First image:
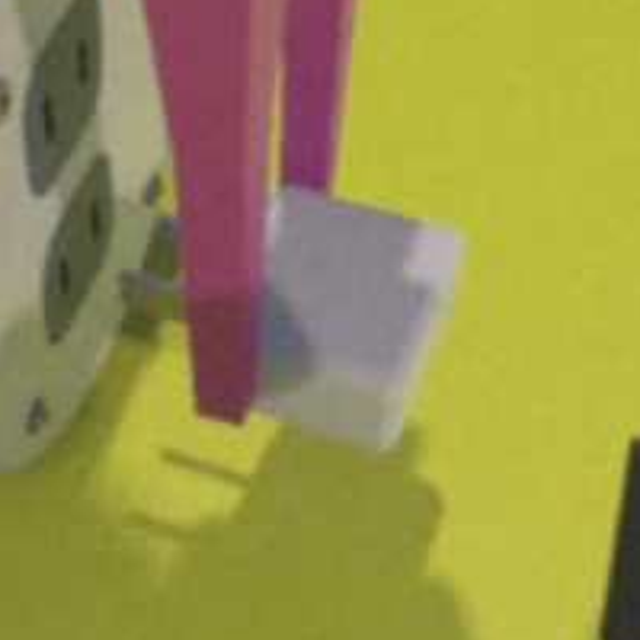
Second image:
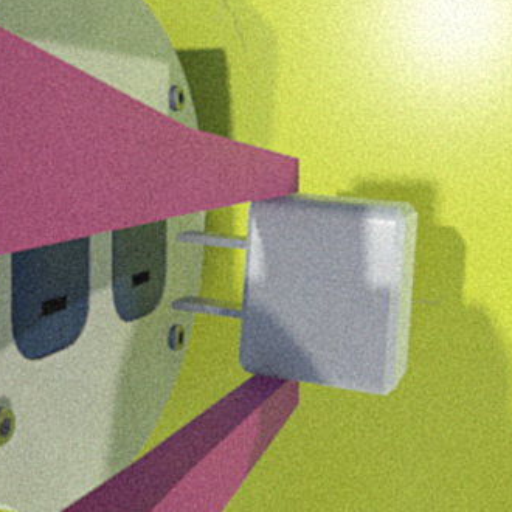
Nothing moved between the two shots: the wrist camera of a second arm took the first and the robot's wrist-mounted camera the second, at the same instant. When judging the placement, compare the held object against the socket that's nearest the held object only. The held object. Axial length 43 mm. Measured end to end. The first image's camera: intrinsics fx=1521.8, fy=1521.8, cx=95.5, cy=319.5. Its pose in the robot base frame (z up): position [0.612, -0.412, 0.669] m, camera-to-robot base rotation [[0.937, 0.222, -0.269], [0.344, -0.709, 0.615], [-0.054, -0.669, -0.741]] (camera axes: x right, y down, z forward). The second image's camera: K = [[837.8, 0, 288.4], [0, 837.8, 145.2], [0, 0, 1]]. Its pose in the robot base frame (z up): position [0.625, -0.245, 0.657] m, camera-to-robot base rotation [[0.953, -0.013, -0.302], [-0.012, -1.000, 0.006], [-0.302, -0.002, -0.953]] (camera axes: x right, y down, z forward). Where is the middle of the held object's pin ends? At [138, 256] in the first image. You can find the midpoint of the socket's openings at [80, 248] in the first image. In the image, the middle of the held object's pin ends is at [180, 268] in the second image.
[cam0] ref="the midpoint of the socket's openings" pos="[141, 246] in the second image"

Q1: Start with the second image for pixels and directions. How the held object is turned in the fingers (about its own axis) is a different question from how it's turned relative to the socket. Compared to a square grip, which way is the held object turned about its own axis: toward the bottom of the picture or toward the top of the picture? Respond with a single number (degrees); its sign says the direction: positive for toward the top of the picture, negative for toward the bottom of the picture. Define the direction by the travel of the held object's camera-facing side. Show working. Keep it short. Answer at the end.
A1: Across its leading end, its midline runs from [177, 305] to [182, 231]
Square in the fingers, that would run from [177, 305] to [182, 231]
So it's rolled about 0°
So: 0

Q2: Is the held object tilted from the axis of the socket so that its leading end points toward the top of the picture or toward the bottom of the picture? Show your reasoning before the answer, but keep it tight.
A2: Leading end at [180, 268]
30 mm back along its center line: [332, 287]
If it were straight, that would be at [332, 275]
The difference has a component of 11.8 px toward the bottom of the picture
At about 5.64 px/mm, that's 11.8 / 5.64 = 2.1 mm
Its rear end leans asin(2.1 / 30) = 4° that way, so its leading end points toward the top of the picture
So: Up

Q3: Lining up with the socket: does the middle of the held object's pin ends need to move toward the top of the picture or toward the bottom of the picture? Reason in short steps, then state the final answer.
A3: Leading end at [180, 268], socket at [141, 246]
Gap along the axis ≈ 10.7 mm
Pushed straight in, it lands at [129, 266]
Its miss has a component of 20.2 px toward the bottom of the picture
Scale that way ≈ 5.13 px/mm
Offset = 20.2 / 5.13 = 3.9 mm
So: Up

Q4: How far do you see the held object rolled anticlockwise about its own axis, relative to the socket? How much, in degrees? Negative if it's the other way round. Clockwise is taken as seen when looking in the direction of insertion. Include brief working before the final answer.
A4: Across its leading end, its midline runs from [177, 305] to [182, 231]
Matched to the socket, that would run from [177, 305] to [182, 231]
So it's rolled about 0°
So: 0

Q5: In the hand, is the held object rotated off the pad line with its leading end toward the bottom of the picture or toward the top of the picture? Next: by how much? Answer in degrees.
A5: 4° up

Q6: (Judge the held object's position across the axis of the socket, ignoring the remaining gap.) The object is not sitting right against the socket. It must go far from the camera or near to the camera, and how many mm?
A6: Far from the camera, by 4.2 mm.

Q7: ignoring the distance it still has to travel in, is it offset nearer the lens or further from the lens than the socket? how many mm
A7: nearer the lens, 4.2 mm
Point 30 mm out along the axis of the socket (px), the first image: [272, 293]
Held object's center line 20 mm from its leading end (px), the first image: [268, 294]
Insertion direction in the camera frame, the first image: [-0.93, -0.23, 0.28]
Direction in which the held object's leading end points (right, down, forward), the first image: [-0.91, -0.28, 0.32]
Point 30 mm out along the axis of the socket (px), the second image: [284, 252]
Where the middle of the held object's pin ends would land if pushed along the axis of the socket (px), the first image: [69, 240]
